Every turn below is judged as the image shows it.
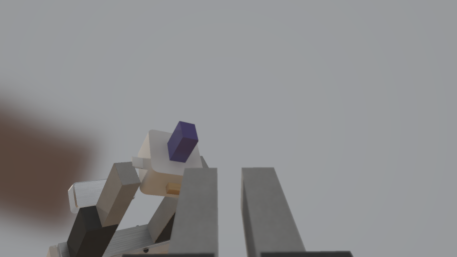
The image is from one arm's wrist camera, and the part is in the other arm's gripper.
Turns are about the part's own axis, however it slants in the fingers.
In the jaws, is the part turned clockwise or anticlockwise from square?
clockwise

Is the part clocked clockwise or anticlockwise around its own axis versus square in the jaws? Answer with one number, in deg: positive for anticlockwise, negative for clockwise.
-17
